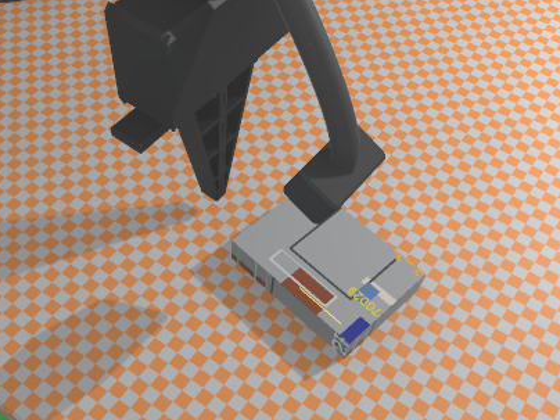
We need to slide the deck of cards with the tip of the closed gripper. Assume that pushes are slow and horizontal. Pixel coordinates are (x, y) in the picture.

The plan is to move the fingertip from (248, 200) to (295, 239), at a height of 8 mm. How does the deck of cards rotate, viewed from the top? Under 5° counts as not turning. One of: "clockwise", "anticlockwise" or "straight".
straight

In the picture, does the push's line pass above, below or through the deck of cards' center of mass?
Through it

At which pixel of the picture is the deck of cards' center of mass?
(325, 265)

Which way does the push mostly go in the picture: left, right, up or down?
right
